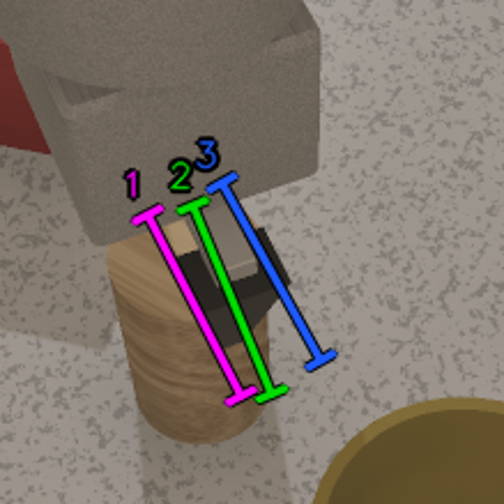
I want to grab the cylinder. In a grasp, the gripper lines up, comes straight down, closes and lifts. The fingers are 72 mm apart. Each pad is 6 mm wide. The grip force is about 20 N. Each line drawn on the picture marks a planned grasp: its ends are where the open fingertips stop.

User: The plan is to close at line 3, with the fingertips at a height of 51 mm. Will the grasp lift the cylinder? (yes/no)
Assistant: no
